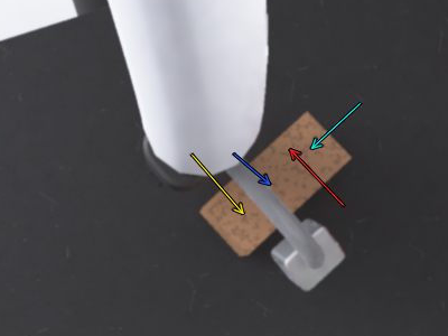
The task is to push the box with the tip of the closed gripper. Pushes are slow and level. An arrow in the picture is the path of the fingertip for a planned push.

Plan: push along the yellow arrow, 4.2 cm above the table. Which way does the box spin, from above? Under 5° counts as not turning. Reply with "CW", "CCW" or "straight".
CCW
